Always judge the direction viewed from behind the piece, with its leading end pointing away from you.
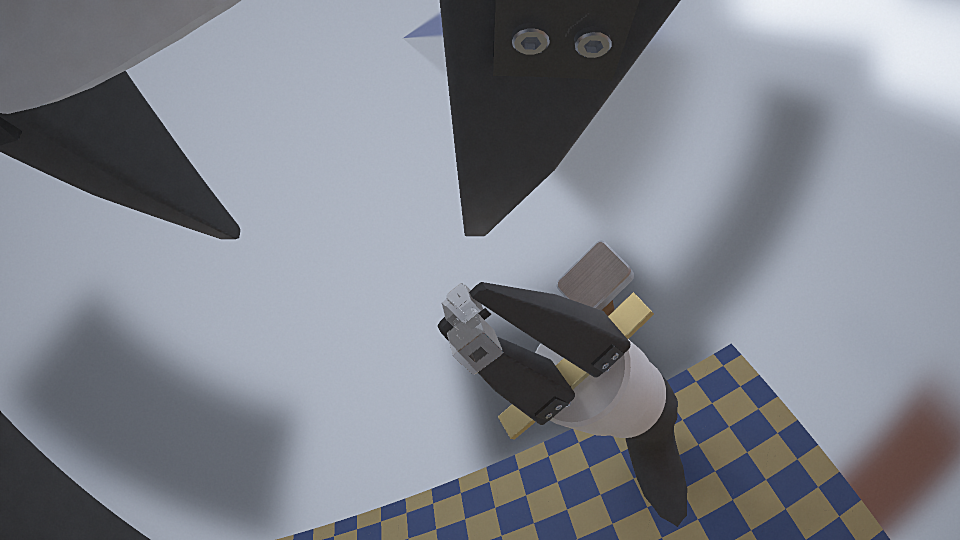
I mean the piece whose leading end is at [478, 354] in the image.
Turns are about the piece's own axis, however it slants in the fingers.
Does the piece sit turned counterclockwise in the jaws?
Yes
